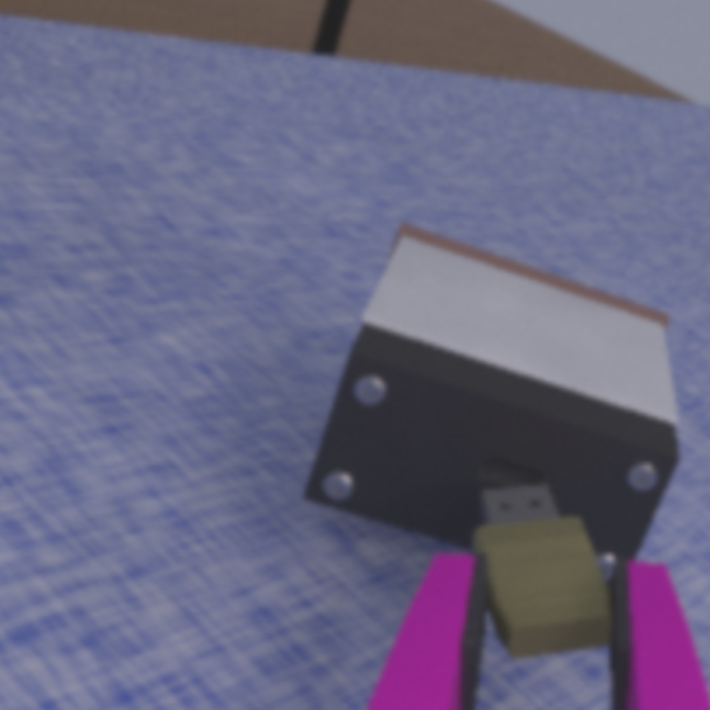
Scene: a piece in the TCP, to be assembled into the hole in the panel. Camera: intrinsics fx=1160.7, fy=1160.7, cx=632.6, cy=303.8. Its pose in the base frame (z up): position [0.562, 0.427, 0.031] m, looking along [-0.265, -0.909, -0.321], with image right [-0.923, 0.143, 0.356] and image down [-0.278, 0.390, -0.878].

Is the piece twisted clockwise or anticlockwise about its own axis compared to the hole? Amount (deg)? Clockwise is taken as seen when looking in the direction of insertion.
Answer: Anticlockwise, 17°
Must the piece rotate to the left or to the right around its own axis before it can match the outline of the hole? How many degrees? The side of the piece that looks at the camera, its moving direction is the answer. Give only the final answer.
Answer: Right, 17°
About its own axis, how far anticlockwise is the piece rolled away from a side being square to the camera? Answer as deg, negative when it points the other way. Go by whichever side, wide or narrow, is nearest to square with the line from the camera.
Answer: -17
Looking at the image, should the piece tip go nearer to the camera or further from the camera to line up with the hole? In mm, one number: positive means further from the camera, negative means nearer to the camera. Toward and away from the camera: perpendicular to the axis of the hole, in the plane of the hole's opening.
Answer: -2
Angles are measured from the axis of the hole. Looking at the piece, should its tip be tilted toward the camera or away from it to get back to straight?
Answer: away
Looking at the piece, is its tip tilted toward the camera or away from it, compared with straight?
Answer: toward
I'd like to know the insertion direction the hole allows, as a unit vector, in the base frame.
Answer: [-0.11, -0.99, 0.00]
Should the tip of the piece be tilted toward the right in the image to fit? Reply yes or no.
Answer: yes
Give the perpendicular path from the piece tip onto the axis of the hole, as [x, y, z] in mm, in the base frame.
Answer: [0.8, -0.1, 2.0]
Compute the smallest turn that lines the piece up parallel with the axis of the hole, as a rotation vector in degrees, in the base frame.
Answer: [0, 0, -15]
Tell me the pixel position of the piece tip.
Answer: (513, 497)
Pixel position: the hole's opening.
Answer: (514, 477)
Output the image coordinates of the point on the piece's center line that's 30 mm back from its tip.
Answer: (550, 604)
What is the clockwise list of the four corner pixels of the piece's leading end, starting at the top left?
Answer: (481, 490), (547, 483), (545, 504), (480, 511)
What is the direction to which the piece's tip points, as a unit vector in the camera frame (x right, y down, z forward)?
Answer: [-0.28, -0.42, 0.86]
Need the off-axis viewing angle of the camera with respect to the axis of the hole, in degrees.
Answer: 30°
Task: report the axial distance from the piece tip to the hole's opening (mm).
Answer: 3 mm
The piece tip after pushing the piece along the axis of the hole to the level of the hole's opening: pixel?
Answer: (514, 487)
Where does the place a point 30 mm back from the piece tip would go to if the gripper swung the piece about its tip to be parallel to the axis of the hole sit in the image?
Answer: (502, 595)
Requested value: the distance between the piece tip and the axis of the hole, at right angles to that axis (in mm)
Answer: 2 mm
